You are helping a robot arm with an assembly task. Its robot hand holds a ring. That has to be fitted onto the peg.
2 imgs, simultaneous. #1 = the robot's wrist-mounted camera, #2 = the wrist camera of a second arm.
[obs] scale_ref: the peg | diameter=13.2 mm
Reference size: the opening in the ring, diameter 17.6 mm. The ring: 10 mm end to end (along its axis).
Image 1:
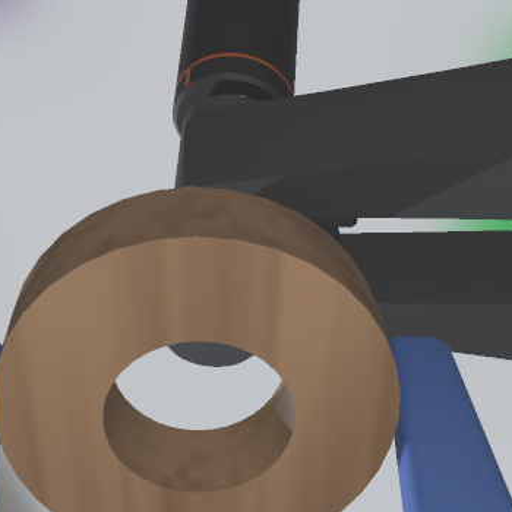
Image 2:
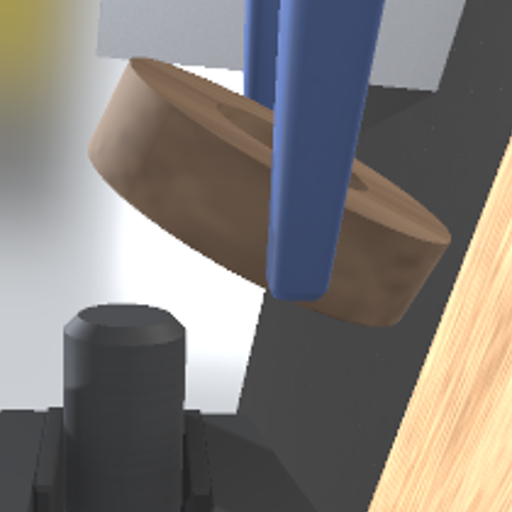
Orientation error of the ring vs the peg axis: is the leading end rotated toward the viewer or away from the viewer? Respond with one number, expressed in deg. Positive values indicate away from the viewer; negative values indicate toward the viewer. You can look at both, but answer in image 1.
+26.3
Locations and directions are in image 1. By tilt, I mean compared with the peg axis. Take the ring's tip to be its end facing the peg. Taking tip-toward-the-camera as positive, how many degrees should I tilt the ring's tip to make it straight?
26.3 degrees
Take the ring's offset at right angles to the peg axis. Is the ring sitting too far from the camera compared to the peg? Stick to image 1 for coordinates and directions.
No
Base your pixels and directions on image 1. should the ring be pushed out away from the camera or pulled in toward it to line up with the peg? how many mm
pushed out away from the camera, 12.3 mm
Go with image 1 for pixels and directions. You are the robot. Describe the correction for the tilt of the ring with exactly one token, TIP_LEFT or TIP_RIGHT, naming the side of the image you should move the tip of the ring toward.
TIP_RIGHT
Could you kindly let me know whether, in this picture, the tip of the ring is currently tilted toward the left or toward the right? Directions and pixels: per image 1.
The tip is tilted toward the left.
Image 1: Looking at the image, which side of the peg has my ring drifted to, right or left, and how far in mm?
Left, 1.2 mm
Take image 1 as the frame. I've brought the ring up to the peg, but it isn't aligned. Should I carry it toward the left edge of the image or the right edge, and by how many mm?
The right edge, 1.2 mm
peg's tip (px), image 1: (211, 345)
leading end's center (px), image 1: (198, 362)
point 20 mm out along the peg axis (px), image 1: (195, 504)
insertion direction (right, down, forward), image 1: [0.06, -0.91, 0.42]
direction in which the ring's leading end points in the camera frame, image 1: [-0.05, -0.63, 0.77]
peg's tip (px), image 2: (125, 314)
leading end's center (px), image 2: (245, 229)
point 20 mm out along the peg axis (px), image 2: (128, 123)
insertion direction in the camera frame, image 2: [-0.02, 0.95, 0.31]
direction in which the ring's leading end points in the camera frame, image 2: [-0.46, 0.81, 0.37]
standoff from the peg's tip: 9.4 mm
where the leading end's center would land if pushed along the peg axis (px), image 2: (241, 316)
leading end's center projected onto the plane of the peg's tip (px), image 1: (206, 284)
